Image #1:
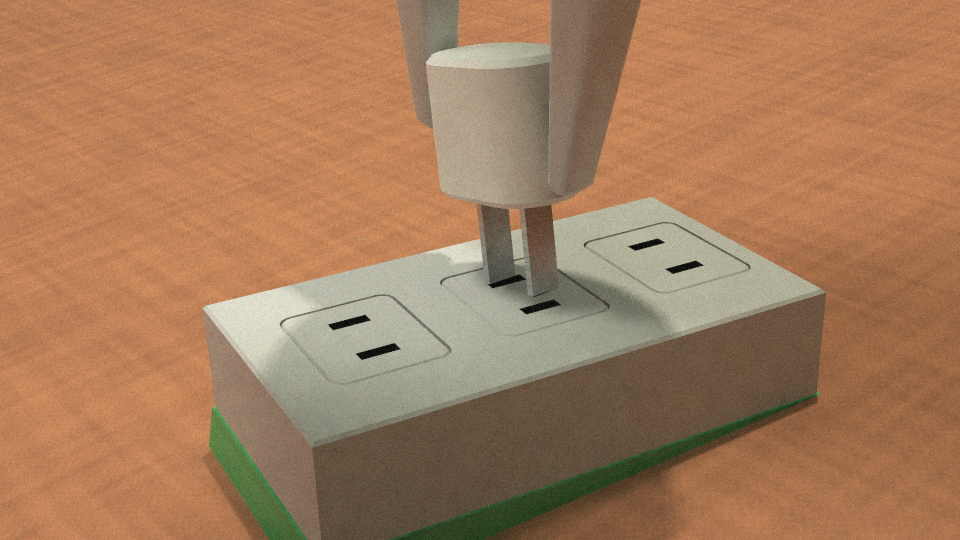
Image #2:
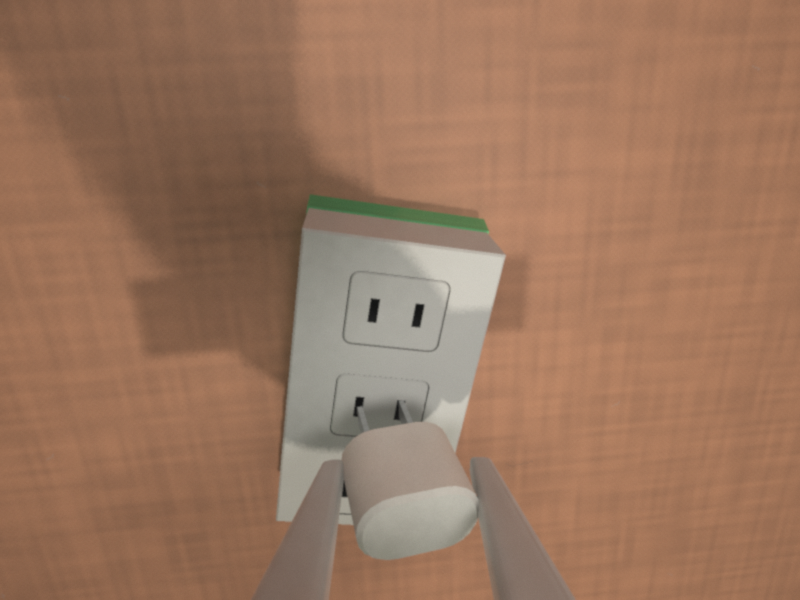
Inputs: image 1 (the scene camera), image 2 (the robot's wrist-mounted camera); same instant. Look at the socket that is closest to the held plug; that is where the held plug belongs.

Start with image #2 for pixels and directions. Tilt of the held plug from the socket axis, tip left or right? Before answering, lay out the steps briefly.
Tip at (380, 411)
30 mm back along its center line: (405, 482)
If it were straight, that would be at (386, 482)
The difference has a component of 19.0 px right
At about 3.97 px/mm, that's 19.0 / 3.97 = 4.8 mm
Its back end leans asin(4.8 / 30) = 9° that way, so its tip points left
Answer: left

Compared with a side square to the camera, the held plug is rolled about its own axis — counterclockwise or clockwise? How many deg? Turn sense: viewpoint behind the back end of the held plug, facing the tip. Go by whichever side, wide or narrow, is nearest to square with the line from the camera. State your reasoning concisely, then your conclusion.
Across its tip, its midline runs from (357, 415) to (403, 407)
Square to the camera, that would run from (358, 419) to (402, 403)
So it's rolled about 14° clockwise
Answer: clockwise, 14°

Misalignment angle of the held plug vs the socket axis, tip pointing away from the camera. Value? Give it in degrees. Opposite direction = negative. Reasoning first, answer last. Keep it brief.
If it were straight, the held plug would be seen about 36° from end-on
It's seen about 39° from end-on
Its back end leans 39 - 36 = 3° farther from the camera, so its tip points closer to the camera
Answer: -3

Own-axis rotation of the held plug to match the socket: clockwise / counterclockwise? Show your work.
Across its tip, its midline runs from (357, 415) to (403, 407)
Matched to the socket, that would run from (357, 411) to (402, 410)
So it's rolled about 10° counterclockwise
Answer: clockwise

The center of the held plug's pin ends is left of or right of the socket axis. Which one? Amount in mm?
right, 0.4 mm

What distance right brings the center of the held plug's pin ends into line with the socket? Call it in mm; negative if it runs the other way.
-0.4
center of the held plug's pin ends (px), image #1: (521, 286)
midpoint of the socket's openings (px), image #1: (522, 293)
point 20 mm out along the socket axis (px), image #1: (521, 194)
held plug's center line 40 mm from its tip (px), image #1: (499, 74)
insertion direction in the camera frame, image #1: [0.03, 0.90, 0.43]
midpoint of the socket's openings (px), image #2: (379, 408)
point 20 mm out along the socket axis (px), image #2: (382, 452)
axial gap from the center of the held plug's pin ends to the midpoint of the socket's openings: 1.3 mm
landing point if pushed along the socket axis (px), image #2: (380, 408)
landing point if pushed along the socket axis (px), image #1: (521, 293)
